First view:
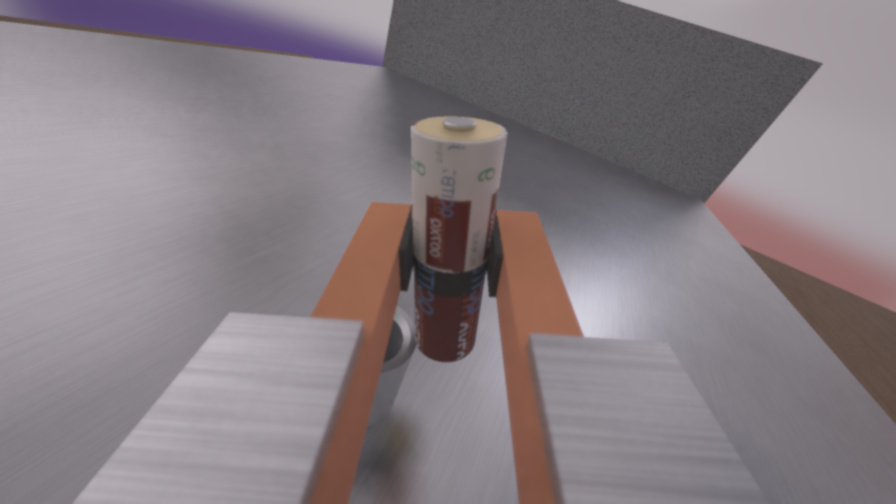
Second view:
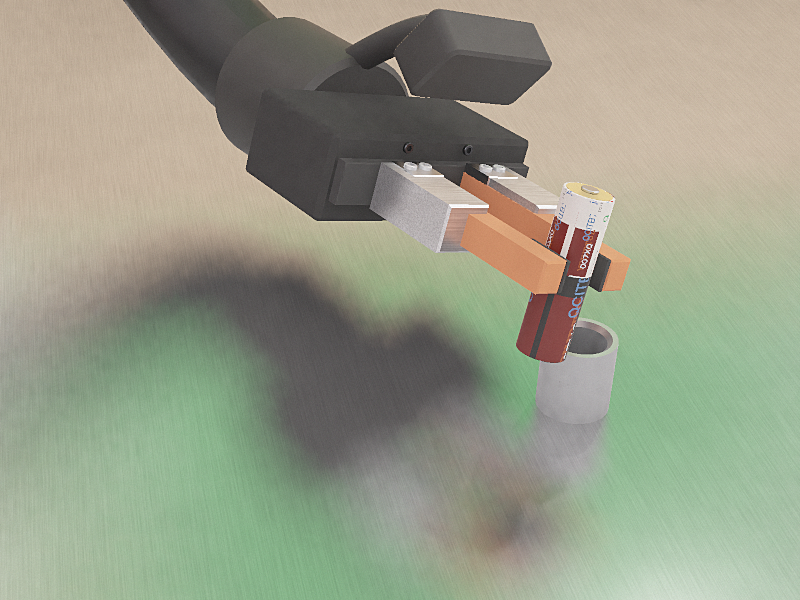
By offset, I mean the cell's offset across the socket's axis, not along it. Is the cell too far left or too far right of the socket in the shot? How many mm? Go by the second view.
Left, 15.6 mm

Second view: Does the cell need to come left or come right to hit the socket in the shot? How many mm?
Right, 15.6 mm

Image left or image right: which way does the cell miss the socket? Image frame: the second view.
Image left

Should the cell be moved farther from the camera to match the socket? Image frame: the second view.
Yes

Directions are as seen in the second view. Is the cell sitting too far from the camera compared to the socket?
No

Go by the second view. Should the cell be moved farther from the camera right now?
Yes

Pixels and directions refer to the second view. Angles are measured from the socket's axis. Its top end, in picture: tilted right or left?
right

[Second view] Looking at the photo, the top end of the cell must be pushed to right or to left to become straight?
left

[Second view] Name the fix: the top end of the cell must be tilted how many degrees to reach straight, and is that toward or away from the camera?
12 degrees toward the camera

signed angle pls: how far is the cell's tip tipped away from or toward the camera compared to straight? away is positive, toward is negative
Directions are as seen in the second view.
-12°
